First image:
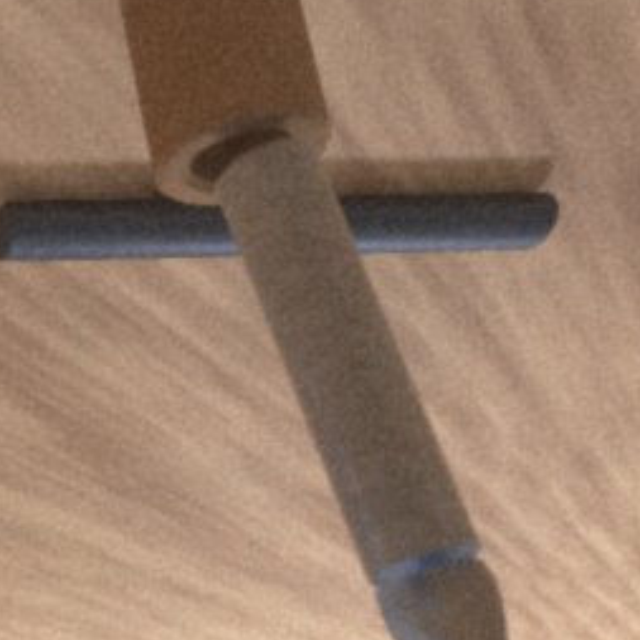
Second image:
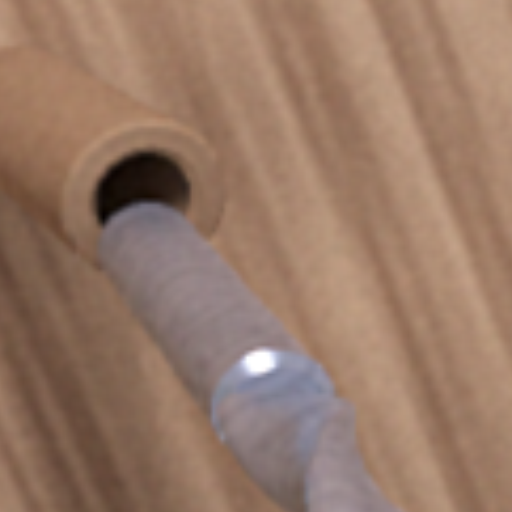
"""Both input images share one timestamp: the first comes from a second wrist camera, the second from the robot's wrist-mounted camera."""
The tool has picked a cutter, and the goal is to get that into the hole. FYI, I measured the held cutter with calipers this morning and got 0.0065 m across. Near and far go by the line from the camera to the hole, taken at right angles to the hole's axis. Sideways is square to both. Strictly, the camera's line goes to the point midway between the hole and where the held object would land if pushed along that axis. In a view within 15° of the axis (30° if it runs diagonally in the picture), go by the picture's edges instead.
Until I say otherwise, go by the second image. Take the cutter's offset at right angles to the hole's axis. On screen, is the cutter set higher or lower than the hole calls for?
lower
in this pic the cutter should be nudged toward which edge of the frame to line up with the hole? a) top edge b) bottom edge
a
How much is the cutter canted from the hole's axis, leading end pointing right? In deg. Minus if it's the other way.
+8
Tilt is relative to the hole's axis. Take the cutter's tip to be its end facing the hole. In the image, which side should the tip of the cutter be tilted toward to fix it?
Left
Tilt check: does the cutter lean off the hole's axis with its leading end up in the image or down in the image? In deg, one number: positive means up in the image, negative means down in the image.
+1
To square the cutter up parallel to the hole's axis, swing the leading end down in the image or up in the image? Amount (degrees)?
Down, 1°
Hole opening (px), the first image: [242, 162]
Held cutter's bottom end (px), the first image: [261, 163]
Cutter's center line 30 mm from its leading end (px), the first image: [433, 588]
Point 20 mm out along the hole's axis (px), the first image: [303, 439]
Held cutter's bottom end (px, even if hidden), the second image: [144, 245]
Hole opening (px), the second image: [145, 201]
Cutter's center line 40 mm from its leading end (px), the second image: [346, 498]
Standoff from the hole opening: 1.7 mm
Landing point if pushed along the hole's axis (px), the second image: [134, 238]
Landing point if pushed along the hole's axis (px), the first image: [256, 139]
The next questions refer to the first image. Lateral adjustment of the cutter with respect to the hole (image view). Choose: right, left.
Left
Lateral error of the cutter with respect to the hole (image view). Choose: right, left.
Right
